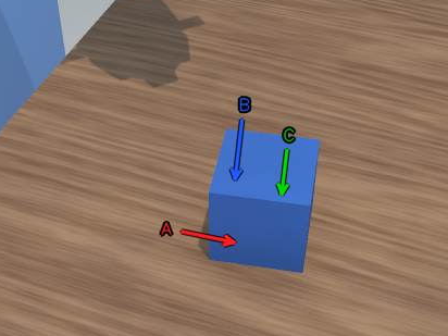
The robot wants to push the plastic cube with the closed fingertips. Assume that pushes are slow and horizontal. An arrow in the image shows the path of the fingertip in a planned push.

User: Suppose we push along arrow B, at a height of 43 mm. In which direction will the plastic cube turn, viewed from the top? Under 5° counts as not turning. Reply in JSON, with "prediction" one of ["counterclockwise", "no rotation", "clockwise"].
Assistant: {"prediction": "counterclockwise"}
